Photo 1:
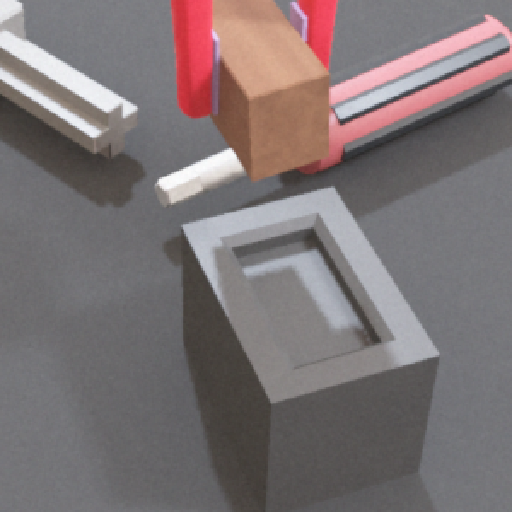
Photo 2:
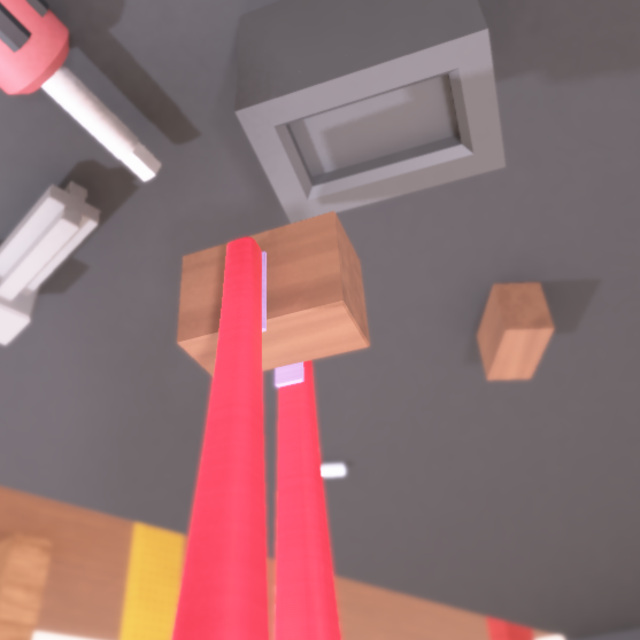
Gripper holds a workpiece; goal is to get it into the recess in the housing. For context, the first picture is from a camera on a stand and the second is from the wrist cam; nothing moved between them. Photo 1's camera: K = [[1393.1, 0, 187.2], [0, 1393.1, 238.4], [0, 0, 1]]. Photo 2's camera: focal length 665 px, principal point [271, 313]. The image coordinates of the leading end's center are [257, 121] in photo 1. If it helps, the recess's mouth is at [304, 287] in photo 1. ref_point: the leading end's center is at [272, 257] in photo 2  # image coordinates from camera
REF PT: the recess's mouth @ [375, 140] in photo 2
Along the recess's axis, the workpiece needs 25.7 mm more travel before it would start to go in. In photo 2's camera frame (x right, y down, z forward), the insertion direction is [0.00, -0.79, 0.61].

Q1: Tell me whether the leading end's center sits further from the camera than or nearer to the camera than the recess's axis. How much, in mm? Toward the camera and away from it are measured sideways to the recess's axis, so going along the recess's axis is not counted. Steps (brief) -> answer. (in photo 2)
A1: Photo 2: leading end at [272, 257], recess at [375, 140]
Photo 1: leading end at [257, 121], recess at [304, 287]
Let g be the gap along the axis, d the offset away from photo 2's camera, and s the offset to the right in photo 2
s ≈ -24.2 mm
In photo 2 it looks 19.6 mm out along the axis: 0.63 g + 0.77 d + 0.1 s = 19.6
In photo 1 it looks 33.7 mm out along the axis: 0.69 g - 0.15 d - 0.71 s = 33.7
Solving: g = 25.6 mm, d = 7.7 mm
Answer: 7.7 mm further

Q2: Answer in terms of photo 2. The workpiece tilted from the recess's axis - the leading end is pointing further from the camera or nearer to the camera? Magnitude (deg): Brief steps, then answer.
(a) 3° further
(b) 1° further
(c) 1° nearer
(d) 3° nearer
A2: If it were straight, the workpiece would be seen about 48° from end-on
It's seen about 51° from end-on
Its tail end leans 51 - 48 = 3° further from the camera, so its leading end points nearer to the camera
Answer: d

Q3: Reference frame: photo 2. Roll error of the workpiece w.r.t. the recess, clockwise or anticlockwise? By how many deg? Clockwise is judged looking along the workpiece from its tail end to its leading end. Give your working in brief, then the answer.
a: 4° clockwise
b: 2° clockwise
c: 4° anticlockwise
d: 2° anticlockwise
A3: Across its leading end, its midline runs from [202, 277] to [347, 235]
Matched to the recess, that would run from [200, 275] to [348, 237]
So it's rolled about 2° anticlockwise
Answer: d

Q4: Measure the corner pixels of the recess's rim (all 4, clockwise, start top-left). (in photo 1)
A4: [231, 241], [313, 220], [383, 335], [295, 360]

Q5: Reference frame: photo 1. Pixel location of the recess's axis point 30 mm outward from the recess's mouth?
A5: [312, 181]

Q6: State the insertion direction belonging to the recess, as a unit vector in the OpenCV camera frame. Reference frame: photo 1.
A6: [0.01, 0.71, 0.70]

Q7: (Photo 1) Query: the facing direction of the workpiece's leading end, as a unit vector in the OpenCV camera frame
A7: [0.06, 0.70, 0.72]

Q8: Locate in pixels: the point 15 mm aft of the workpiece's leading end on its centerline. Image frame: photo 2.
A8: [273, 315]

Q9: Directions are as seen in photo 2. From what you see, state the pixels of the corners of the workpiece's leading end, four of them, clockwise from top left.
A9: [183, 254], [334, 209], [359, 259], [219, 297]

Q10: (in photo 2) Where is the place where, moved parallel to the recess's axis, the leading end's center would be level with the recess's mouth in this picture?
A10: [272, 176]

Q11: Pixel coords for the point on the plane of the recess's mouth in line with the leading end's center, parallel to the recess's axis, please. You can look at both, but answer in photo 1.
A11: [254, 210]
